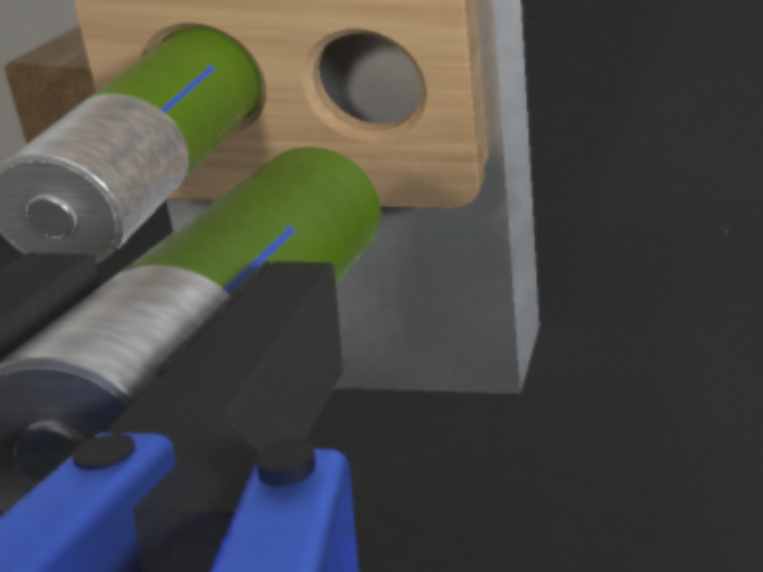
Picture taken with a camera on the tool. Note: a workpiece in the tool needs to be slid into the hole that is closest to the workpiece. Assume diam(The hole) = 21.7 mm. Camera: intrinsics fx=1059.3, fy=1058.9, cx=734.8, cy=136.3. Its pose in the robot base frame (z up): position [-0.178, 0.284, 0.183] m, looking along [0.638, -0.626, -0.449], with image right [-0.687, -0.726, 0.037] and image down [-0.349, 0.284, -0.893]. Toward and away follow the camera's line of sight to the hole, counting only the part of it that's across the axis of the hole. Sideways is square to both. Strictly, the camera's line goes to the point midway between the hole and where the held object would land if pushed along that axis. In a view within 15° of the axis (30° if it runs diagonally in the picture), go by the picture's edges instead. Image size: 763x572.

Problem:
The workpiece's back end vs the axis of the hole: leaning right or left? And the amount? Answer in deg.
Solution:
6 deg left

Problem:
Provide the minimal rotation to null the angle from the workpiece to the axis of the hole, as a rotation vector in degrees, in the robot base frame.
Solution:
[-7, -7, 0]

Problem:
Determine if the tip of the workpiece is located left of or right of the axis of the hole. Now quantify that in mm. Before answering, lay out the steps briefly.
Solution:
Tip at (317, 206), hole at (364, 86)
Gap along the axis ≈ 44.1 mm
Pushed straight in, it lands at (395, 95)
Its miss has a component of 30.0 px right
Scale that way ≈ 5.17 px/mm
Offset = 30.0 / 5.17 = 5.8 mm
Answer: 5.8 mm right

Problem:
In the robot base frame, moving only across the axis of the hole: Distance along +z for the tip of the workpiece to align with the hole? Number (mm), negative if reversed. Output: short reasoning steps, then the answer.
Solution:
Move right ≈ -5.8 mm, along [-0.55, -0.57, -0.61]
Move farther from the camera ≈ 2.3 mm, along [0.42, 0.44, -0.79]
z: -5.8 × -0.61 + 2.3 × -0.79 = 1.7 mm
Answer: 1.7

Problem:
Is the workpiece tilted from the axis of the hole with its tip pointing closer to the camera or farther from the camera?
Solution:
farther

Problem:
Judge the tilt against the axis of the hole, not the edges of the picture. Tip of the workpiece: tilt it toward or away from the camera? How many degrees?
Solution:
Toward, 8°

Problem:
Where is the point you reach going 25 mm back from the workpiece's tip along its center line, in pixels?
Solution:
(251, 268)

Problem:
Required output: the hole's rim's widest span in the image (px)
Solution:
112

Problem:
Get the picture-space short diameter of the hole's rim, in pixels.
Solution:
93

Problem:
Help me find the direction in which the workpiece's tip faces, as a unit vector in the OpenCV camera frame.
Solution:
[0.00, -0.29, 0.96]

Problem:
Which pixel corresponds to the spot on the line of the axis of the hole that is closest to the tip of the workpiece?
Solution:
(279, 196)

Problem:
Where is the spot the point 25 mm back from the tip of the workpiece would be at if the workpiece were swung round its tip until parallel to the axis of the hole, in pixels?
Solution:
(255, 294)
